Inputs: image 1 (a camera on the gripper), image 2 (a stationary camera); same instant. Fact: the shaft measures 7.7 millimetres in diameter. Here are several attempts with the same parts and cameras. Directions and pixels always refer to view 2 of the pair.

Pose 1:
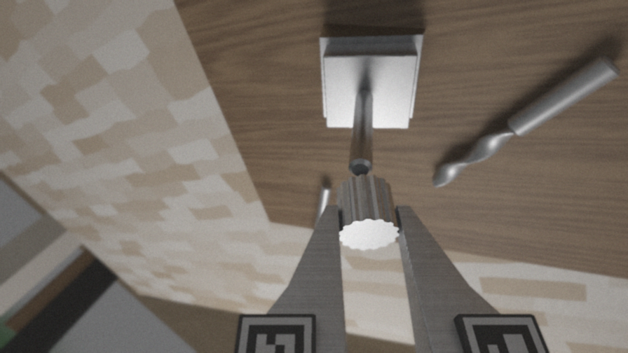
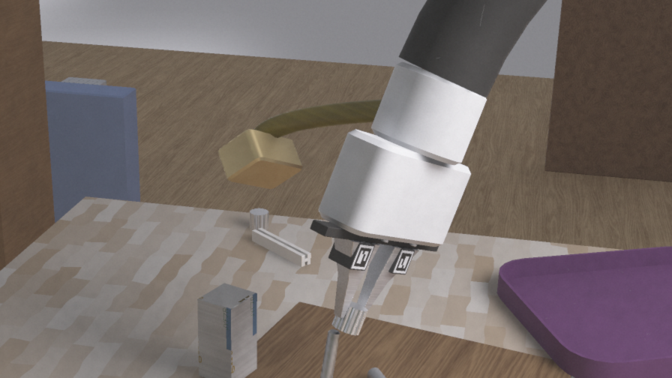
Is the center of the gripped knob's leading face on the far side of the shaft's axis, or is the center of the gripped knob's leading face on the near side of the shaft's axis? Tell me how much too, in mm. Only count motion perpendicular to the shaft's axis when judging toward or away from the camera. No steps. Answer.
2 mm to the near side
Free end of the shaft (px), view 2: [334, 330]
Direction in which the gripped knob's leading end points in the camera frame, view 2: [-0.36, 0.93, 0.11]

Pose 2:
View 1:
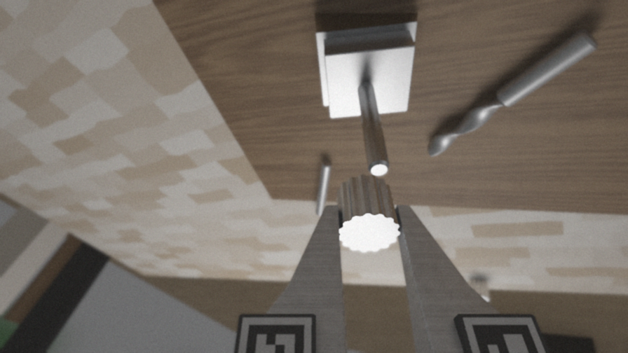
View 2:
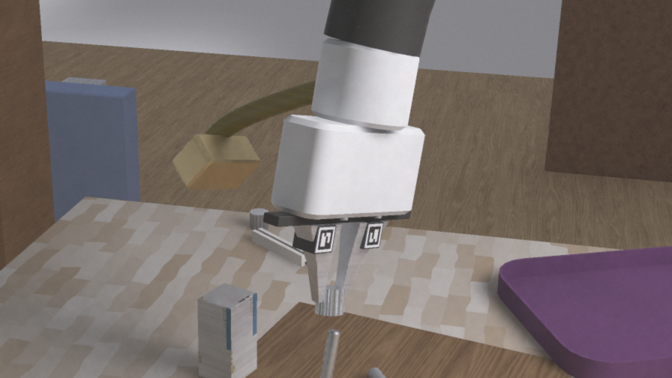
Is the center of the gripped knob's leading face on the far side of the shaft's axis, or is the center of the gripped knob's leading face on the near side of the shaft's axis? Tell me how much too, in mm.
5 mm to the near side
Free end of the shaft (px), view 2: [334, 330]
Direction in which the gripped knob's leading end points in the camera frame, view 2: [-0.06, 1.00, 0.08]

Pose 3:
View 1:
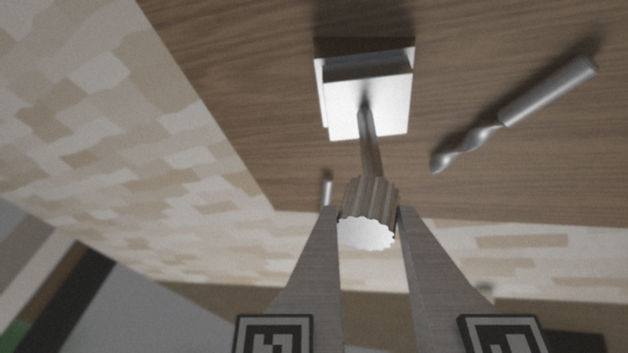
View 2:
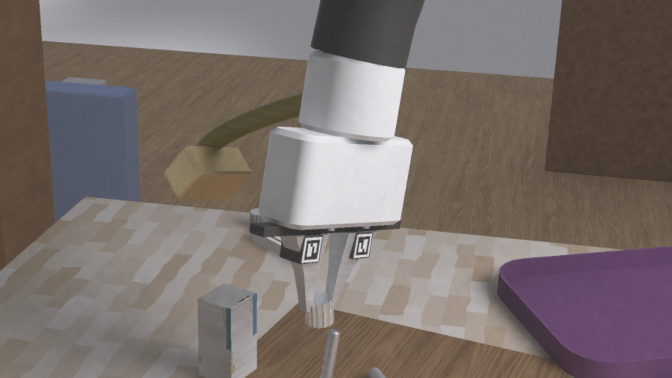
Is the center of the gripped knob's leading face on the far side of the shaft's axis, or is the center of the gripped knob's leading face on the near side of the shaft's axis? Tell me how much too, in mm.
3 mm to the far side
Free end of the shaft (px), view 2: [334, 330]
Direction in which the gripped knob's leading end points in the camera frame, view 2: [0.03, 0.94, 0.33]

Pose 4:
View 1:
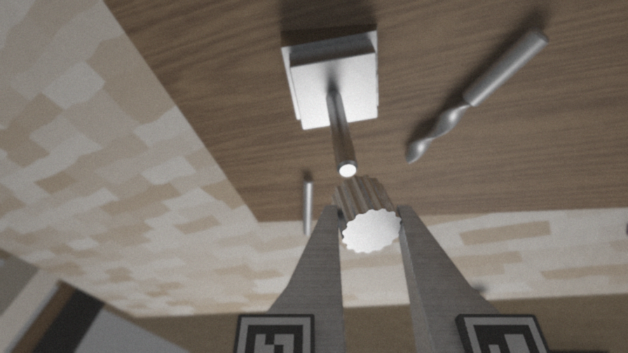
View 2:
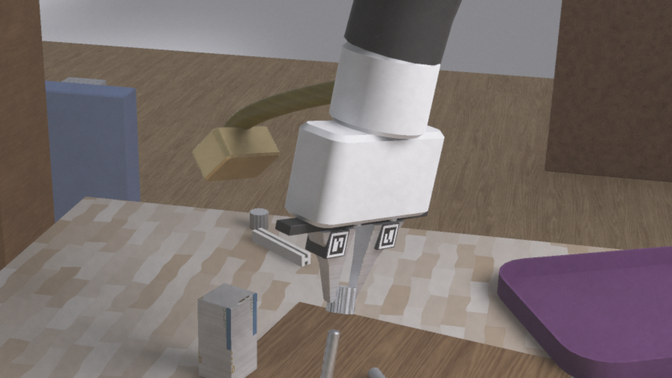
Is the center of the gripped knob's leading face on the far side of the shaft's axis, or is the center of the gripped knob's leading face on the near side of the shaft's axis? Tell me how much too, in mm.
1 mm to the far side
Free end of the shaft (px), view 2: [334, 330]
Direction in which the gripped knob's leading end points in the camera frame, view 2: [-0.12, 0.99, -0.02]

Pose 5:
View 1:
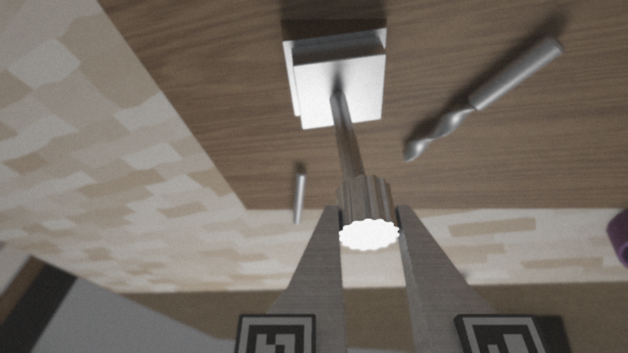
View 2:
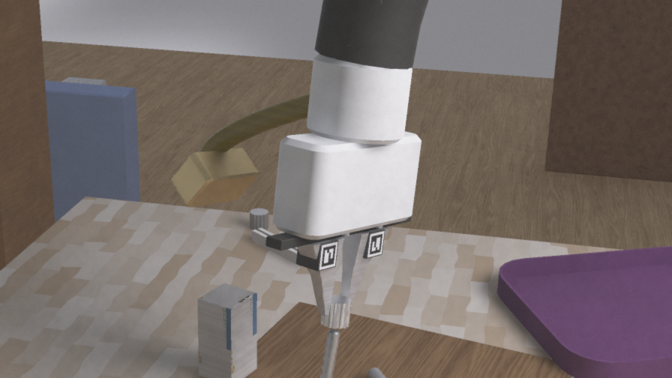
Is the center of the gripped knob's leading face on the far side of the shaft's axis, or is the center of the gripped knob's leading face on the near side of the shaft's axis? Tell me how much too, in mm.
2 mm to the far side
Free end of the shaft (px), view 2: [334, 330]
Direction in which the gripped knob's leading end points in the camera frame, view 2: [-0.11, 0.97, 0.21]

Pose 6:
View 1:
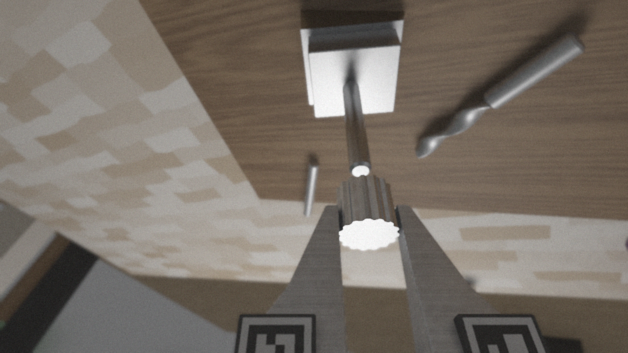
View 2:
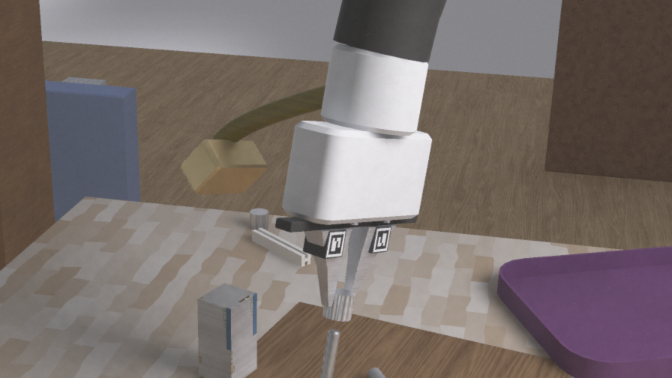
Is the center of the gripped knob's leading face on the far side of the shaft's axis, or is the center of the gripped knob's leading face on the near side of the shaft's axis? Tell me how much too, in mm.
0 mm
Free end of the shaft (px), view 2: [334, 330]
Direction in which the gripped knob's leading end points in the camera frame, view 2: [-0.17, 0.98, 0.14]
